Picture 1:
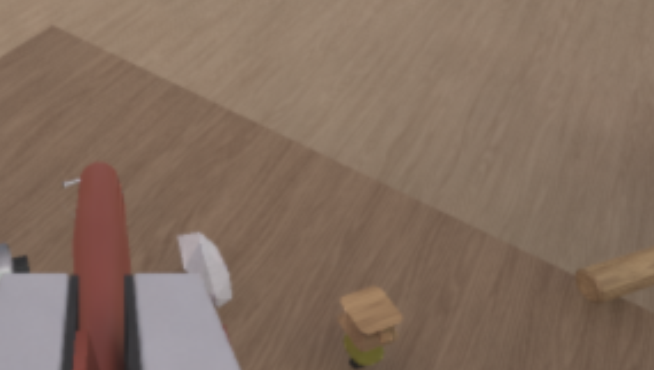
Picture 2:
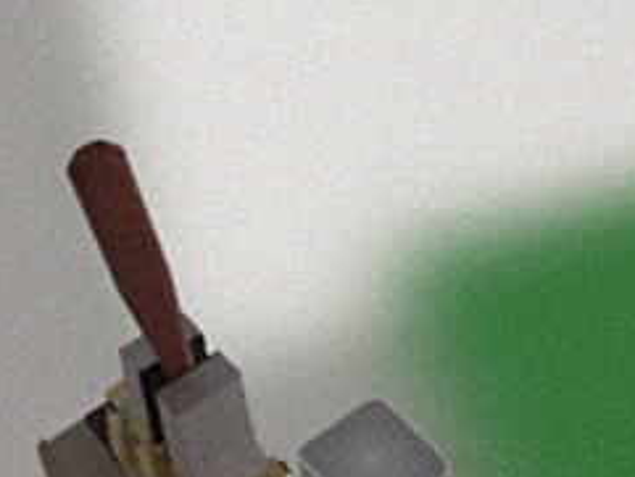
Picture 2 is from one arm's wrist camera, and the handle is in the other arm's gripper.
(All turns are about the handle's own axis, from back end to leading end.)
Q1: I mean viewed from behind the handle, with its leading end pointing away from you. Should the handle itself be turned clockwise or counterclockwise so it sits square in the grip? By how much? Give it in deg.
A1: clockwise, 17°
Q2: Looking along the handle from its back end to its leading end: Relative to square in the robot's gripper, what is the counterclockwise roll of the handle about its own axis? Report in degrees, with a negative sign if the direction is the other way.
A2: 17
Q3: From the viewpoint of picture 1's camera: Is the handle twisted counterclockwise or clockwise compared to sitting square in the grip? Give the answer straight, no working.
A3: counterclockwise
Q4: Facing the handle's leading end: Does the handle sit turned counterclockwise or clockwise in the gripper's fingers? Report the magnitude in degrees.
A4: clockwise, 17°
